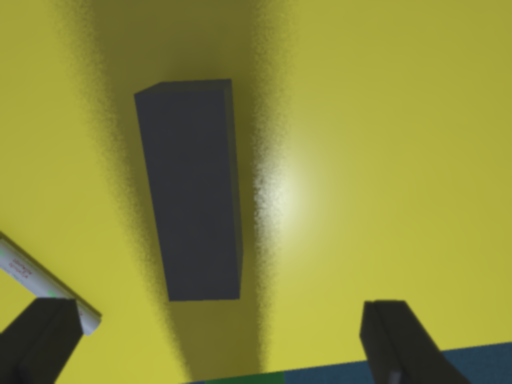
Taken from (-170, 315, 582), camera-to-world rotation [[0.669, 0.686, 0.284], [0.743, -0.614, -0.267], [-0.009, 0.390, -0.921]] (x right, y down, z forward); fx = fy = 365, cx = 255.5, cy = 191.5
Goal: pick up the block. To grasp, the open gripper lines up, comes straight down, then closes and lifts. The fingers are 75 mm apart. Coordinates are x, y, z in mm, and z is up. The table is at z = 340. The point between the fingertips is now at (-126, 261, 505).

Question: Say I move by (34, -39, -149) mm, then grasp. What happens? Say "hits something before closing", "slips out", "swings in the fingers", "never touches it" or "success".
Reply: hits something before closing

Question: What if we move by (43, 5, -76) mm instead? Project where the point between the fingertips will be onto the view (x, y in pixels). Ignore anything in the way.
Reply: (303, 253)

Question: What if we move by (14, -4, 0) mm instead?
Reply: (243, 353)
